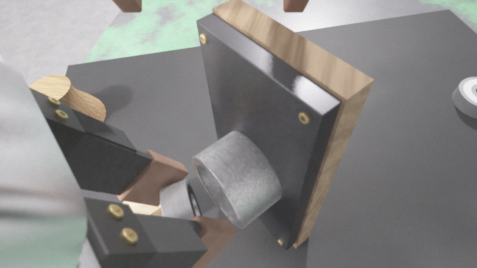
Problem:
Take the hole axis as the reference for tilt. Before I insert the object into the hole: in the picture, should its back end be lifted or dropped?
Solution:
Dropped
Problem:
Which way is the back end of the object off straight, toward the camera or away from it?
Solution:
Away from the camera, by 13°.
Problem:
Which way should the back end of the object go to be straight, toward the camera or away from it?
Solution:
Toward the camera, by 13°.
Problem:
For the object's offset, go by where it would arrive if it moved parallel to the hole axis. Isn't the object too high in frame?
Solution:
No
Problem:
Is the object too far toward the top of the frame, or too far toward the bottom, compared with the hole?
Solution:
Too far toward the bottom
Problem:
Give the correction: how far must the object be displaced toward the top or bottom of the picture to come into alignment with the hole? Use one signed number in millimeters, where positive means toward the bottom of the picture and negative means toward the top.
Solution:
-1.5 mm
